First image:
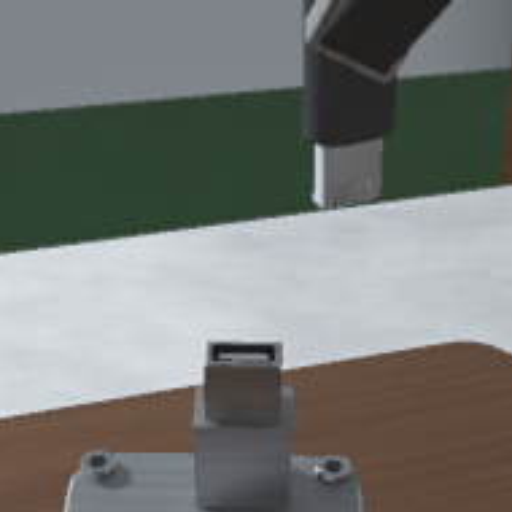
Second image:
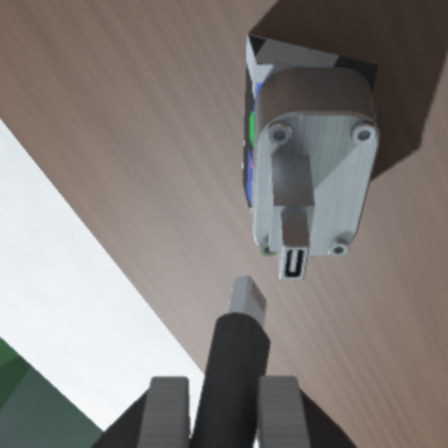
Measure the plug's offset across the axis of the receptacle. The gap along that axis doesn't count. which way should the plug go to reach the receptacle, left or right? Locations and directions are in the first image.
left
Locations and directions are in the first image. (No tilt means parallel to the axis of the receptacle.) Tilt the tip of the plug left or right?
Left
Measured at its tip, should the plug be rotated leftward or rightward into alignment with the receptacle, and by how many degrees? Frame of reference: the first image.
Leftward, 2.0°
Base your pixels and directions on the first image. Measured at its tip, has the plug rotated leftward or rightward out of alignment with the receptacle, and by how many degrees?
Rightward, 2.0°
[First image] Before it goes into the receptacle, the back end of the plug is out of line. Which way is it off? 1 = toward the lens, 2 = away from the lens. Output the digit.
2
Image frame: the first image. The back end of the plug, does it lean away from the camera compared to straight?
Yes
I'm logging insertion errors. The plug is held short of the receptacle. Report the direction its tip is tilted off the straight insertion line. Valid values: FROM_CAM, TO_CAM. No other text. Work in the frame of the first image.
TO_CAM
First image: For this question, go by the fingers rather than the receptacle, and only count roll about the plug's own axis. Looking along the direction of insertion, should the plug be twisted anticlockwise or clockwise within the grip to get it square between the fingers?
clockwise
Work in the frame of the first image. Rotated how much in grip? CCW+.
+26.0°
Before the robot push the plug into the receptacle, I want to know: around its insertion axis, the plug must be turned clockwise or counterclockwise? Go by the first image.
Clockwise
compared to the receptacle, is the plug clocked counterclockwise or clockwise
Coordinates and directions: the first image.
counterclockwise
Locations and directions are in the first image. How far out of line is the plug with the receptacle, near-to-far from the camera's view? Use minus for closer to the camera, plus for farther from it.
+12 mm
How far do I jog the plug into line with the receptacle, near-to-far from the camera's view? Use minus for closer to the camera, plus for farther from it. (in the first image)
-12 mm
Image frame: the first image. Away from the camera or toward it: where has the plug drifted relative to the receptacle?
Away from it
